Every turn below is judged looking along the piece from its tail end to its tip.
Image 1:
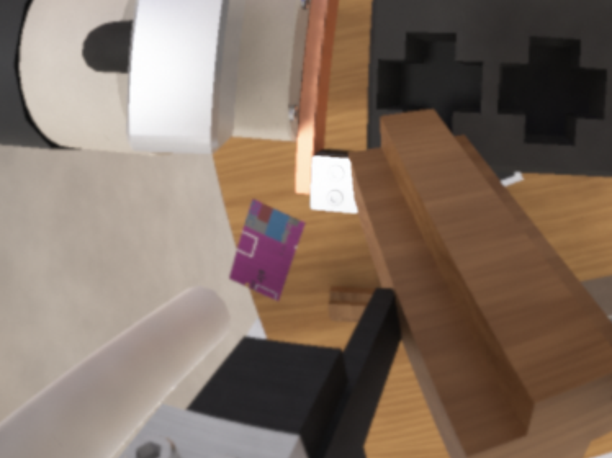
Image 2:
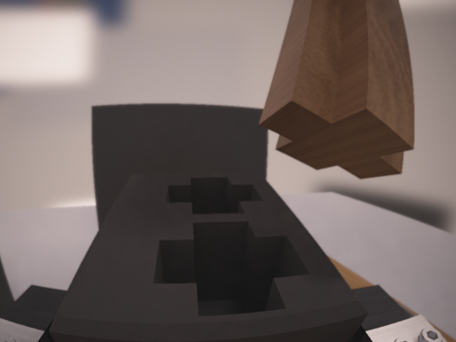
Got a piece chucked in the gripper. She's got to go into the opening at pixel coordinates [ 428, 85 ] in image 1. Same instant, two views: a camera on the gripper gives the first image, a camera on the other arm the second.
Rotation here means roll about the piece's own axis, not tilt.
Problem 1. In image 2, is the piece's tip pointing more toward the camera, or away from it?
toward
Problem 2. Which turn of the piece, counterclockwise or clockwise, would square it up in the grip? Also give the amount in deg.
counterclockwise, 5 degrees
